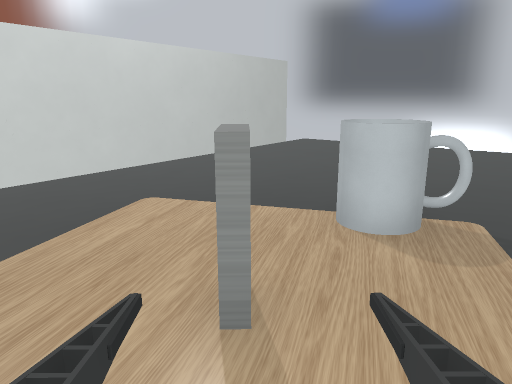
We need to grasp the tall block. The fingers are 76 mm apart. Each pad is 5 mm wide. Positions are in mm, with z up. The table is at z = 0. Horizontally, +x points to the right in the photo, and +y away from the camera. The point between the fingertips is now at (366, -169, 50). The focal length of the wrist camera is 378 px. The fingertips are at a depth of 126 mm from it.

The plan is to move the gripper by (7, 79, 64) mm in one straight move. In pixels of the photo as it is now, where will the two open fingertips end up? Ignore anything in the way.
(192, 101) and (345, 100)

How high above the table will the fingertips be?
114 mm

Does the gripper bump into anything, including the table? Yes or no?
No
